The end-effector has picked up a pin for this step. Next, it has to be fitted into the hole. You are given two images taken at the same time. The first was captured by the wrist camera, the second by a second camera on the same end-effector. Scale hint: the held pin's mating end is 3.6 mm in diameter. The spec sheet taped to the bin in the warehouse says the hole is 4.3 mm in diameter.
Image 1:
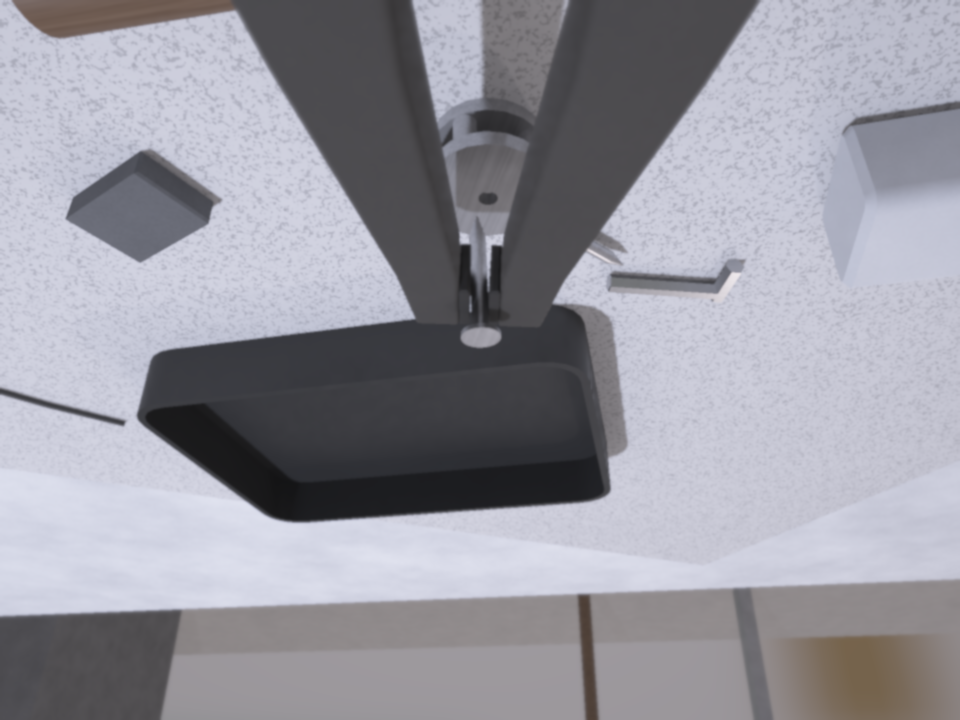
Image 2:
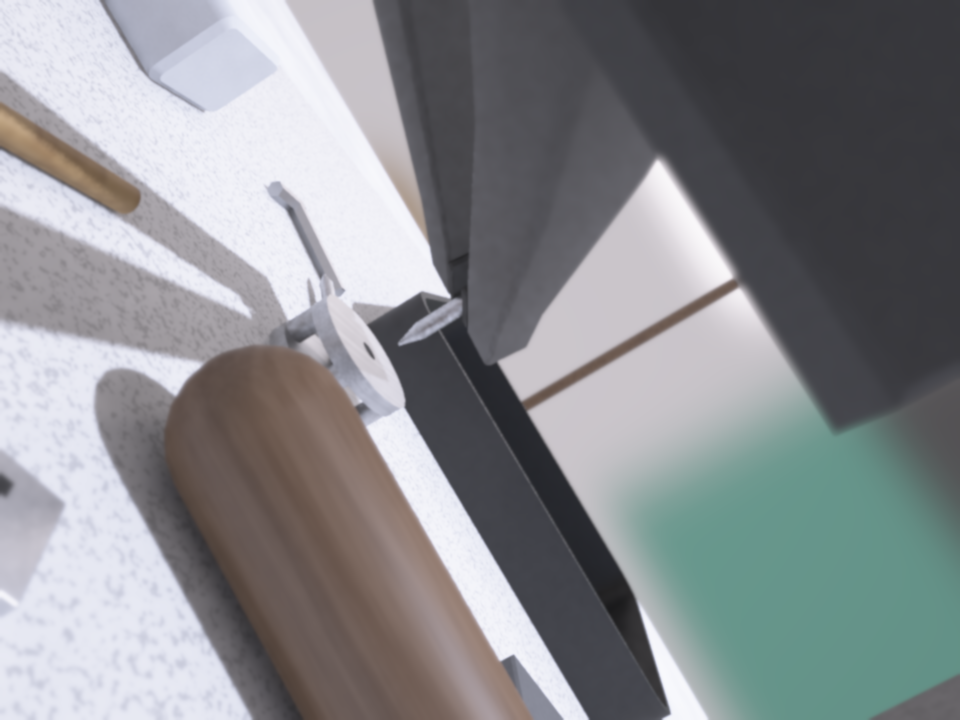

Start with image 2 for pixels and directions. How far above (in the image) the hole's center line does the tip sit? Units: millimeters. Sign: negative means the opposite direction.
-2.0
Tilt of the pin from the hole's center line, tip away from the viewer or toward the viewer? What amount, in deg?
3 degrees toward
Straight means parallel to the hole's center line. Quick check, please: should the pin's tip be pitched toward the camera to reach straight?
No
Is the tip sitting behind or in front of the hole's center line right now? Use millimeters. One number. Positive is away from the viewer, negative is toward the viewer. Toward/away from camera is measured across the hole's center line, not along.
-1.8
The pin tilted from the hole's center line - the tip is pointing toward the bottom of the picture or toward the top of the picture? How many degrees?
1 degree down
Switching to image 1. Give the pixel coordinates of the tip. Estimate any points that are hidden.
(476, 216)
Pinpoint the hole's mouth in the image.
(488, 198)
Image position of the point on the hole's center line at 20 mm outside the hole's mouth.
(488, 271)
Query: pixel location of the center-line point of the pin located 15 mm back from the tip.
(478, 275)
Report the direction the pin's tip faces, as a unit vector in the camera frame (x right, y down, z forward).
[-0.02, -0.88, 0.47]
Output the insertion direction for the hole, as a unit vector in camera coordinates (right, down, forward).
[0.01, -0.86, 0.51]
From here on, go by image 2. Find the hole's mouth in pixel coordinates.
(369, 350)
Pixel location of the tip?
(398, 344)
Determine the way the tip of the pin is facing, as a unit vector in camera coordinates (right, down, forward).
[-0.85, 0.53, 0.06]
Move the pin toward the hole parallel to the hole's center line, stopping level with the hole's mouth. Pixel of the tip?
(372, 360)
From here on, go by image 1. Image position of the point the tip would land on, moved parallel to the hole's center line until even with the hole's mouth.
(477, 194)
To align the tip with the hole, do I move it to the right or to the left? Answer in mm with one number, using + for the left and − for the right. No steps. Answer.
-2.4
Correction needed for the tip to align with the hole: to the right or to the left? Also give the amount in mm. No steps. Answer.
2.4 mm right
